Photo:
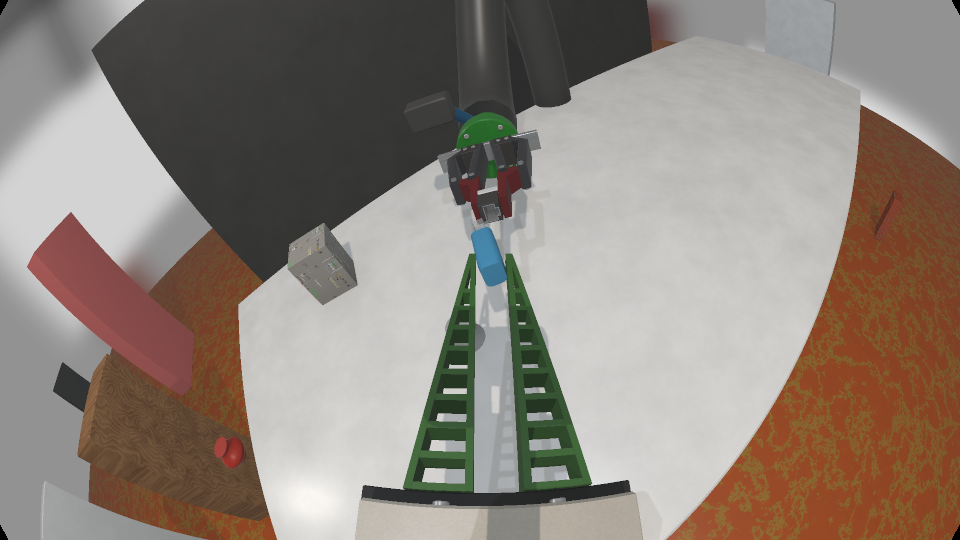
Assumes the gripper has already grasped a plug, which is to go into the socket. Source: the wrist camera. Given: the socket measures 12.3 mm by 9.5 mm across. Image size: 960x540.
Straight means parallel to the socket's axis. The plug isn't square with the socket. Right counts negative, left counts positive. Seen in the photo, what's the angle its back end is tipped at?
-8°

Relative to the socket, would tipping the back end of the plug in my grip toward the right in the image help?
No

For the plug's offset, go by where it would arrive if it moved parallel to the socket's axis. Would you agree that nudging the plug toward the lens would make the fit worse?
No

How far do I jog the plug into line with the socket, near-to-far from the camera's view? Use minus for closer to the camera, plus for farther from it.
-1.5 mm

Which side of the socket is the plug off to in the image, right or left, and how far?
Left, 6.9 mm

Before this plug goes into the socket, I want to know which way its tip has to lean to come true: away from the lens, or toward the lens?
Toward the lens
